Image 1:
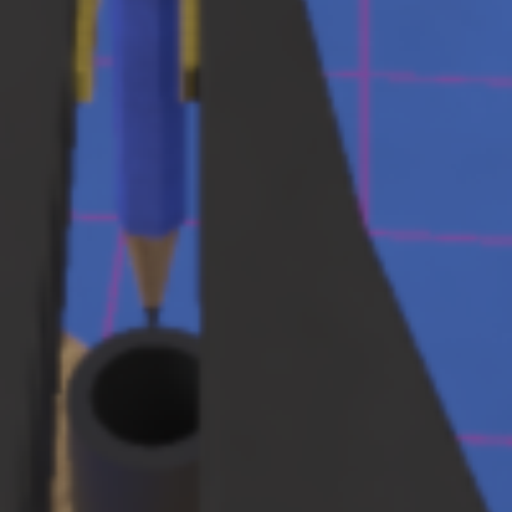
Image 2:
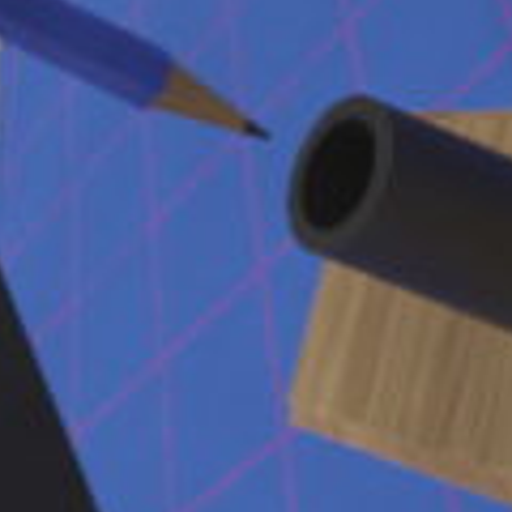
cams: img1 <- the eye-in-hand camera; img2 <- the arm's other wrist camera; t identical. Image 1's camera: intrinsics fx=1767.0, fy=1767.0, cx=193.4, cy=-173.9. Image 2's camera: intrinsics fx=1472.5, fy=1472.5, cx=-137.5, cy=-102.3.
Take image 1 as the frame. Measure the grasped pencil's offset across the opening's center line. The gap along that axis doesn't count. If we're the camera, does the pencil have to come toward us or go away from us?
toward us
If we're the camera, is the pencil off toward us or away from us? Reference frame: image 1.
away from us
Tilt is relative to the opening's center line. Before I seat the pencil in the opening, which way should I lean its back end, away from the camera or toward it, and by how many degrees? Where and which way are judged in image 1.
Toward the camera, by 7 degrees.
